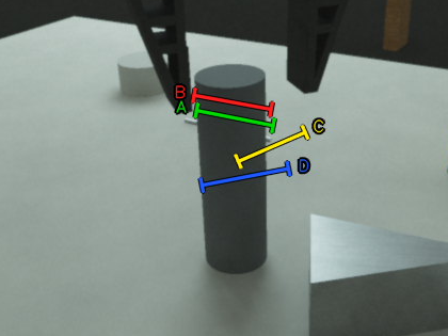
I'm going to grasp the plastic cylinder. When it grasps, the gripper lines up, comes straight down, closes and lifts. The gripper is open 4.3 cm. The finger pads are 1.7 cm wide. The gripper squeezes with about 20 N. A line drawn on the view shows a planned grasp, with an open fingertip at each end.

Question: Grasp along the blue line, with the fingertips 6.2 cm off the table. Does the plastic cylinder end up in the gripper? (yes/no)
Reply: no
